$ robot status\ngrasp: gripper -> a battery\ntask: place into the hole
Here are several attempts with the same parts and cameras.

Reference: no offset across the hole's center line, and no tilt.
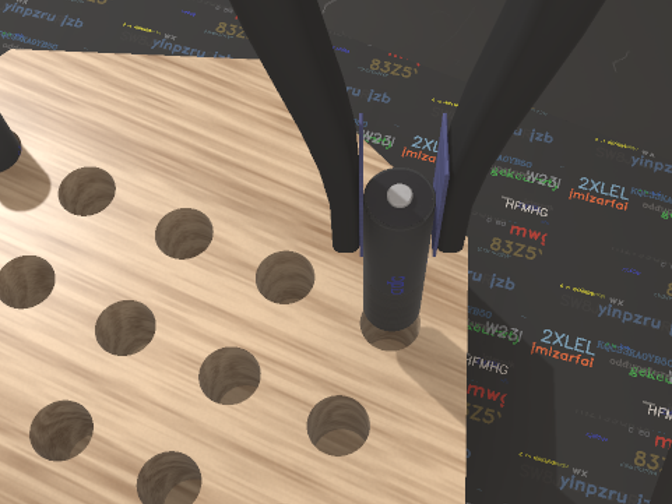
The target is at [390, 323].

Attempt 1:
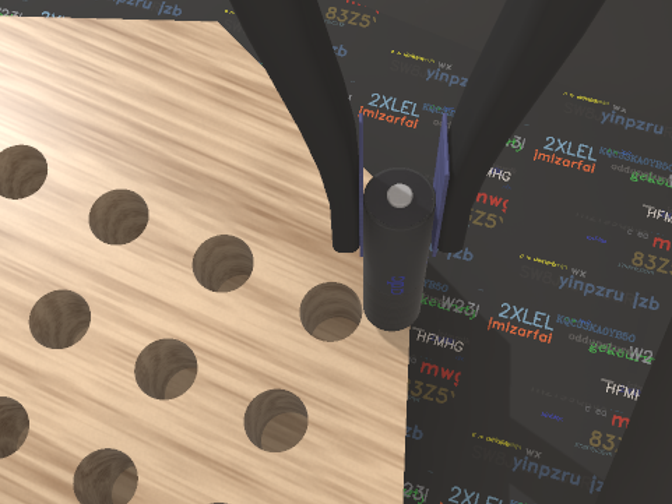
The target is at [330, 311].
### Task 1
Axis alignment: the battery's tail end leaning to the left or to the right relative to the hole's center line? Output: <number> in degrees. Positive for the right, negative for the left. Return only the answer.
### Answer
2
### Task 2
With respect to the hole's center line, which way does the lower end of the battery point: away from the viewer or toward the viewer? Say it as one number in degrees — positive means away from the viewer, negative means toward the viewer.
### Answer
-6
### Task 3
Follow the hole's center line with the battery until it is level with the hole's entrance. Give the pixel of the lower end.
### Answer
[391, 309]
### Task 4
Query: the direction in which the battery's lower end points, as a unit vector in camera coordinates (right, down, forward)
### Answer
[0.00, 0.34, 0.94]

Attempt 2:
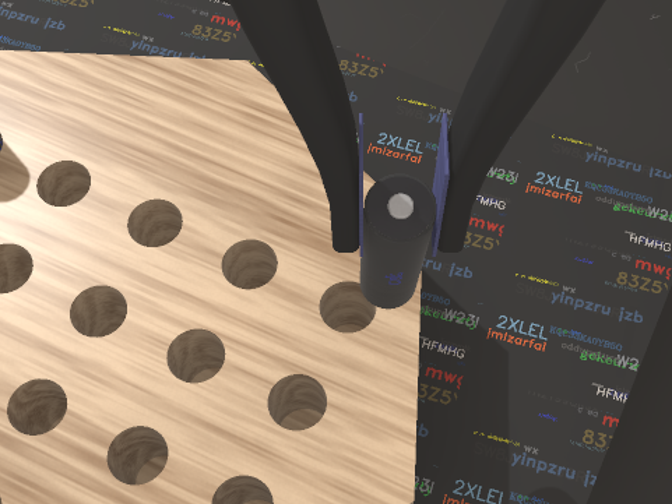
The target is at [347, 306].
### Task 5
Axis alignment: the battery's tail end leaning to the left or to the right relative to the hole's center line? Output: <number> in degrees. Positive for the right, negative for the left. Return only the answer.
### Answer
1
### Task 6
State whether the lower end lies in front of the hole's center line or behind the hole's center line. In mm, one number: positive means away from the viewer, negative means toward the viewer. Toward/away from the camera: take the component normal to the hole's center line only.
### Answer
-3.5
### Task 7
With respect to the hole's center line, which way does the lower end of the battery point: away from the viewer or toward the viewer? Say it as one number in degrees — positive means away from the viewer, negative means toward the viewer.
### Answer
10
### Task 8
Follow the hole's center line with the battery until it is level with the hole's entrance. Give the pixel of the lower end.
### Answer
[385, 318]
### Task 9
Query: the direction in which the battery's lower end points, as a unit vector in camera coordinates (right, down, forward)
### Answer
[-0.02, 0.18, 0.98]

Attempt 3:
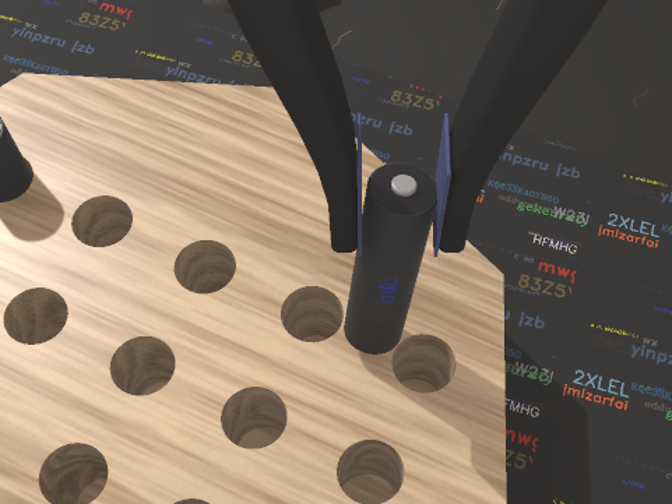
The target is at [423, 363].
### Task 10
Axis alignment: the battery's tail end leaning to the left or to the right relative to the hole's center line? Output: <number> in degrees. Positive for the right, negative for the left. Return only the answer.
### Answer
4
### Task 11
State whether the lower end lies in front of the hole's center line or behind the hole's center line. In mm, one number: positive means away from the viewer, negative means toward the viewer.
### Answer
4.7
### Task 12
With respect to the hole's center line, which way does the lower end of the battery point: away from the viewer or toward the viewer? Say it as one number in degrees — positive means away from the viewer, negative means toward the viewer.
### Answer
-9
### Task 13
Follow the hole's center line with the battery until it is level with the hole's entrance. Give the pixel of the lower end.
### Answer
[372, 338]
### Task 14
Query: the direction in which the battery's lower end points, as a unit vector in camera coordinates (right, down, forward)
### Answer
[-0.11, 0.52, 0.85]

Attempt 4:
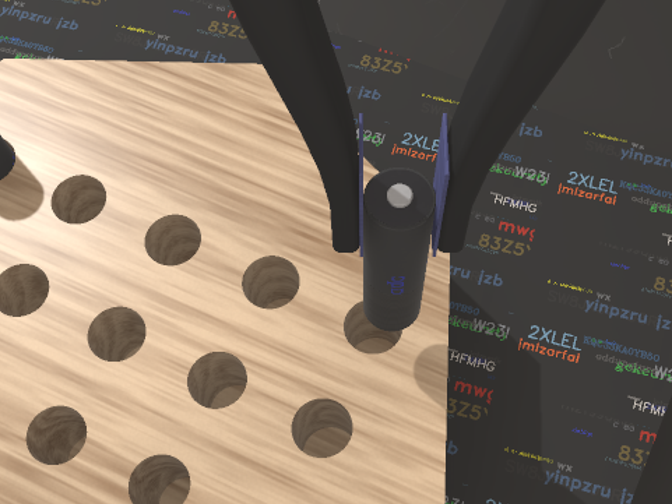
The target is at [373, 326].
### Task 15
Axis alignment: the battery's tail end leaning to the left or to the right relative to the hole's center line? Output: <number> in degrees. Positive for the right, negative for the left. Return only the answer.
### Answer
2
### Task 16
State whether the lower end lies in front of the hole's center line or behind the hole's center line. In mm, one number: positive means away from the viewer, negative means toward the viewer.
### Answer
-0.8
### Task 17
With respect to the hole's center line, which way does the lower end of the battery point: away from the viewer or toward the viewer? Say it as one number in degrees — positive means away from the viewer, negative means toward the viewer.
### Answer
-2
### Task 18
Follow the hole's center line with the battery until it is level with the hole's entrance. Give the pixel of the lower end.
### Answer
[391, 328]
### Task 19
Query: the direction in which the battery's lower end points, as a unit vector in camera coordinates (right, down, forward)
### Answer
[0.00, 0.34, 0.94]

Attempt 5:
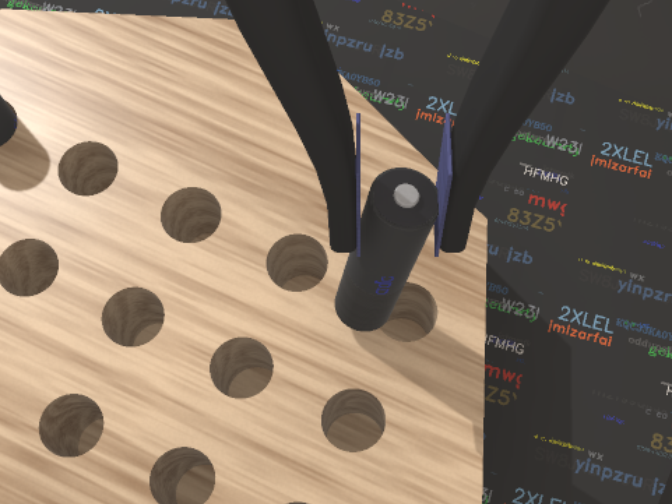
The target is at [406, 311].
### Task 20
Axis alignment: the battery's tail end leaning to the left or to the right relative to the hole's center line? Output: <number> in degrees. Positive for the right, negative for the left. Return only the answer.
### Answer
9
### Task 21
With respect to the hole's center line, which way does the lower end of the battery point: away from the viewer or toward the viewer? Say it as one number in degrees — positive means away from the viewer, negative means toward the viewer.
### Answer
-7
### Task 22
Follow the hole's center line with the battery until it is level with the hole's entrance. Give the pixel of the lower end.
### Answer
[362, 311]
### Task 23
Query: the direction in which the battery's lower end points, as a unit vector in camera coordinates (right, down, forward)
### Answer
[-0.17, 0.35, 0.92]

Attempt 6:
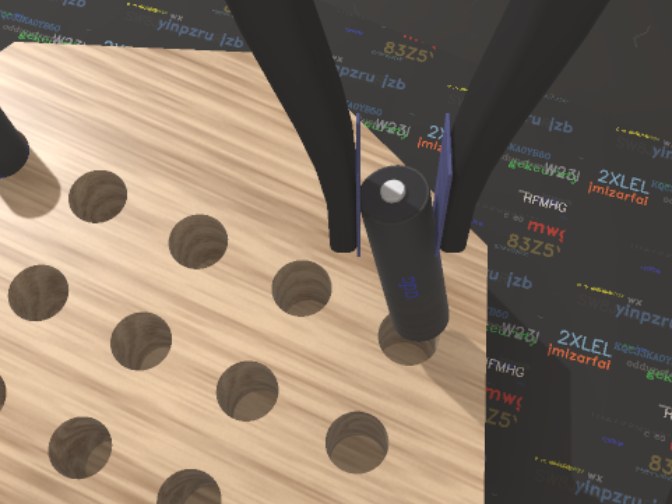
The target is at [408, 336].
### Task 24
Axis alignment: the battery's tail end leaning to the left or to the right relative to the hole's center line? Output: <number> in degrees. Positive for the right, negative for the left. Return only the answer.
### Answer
-11
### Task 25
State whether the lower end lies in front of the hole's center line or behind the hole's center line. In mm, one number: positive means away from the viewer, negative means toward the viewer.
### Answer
2.0
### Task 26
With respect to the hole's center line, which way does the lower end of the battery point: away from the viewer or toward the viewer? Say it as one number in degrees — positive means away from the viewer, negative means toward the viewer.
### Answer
-8
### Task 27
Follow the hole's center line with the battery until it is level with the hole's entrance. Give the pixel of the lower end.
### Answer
[418, 330]
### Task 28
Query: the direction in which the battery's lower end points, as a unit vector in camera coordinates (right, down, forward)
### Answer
[0.17, 0.42, 0.89]

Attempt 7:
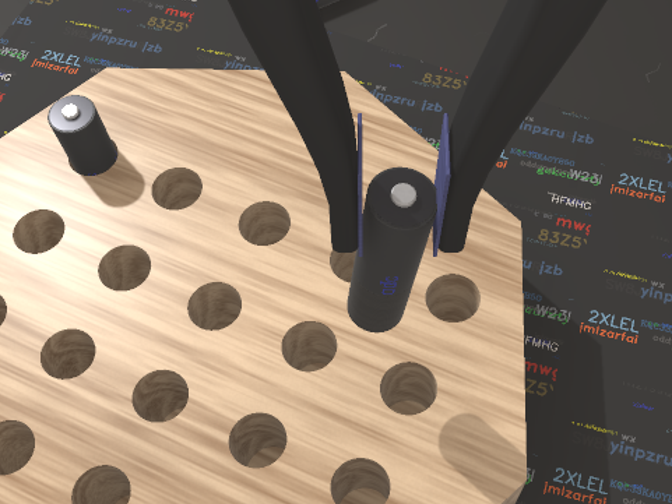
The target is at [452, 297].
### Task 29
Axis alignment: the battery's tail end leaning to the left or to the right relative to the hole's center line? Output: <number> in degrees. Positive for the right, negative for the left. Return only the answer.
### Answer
8
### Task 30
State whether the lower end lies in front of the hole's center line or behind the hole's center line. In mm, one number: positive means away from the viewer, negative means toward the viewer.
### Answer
-19.4
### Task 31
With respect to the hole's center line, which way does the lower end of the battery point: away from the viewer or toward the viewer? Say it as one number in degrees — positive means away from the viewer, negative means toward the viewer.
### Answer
2
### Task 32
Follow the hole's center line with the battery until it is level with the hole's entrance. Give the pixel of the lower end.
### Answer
[377, 356]
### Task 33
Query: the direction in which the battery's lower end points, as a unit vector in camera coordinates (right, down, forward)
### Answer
[-0.09, 0.36, 0.93]
